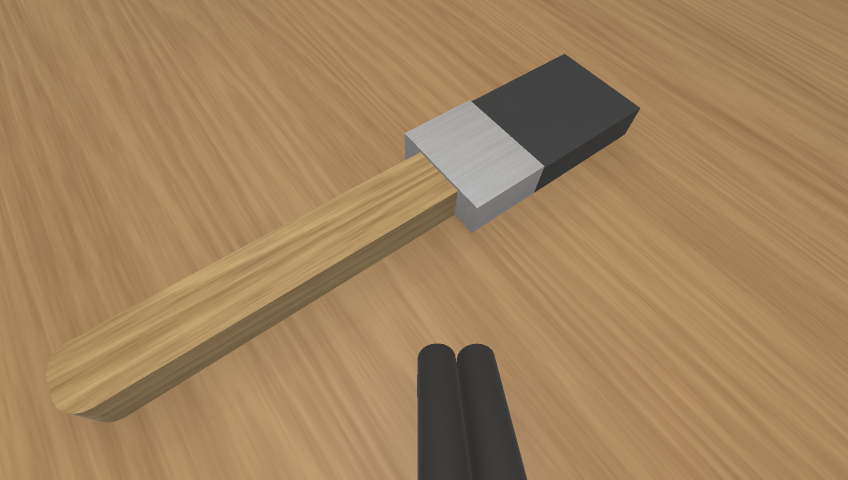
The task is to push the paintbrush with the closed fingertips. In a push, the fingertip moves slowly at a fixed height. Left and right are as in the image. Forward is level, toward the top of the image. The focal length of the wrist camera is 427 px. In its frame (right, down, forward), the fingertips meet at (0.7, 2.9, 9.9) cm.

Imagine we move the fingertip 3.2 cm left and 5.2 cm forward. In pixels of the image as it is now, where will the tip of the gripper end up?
(339, 184)

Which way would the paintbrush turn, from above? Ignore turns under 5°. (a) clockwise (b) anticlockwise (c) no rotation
a

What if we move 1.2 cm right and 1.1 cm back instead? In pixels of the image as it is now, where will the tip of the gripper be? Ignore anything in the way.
(510, 412)

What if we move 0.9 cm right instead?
(495, 363)

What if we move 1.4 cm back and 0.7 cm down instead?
(452, 433)
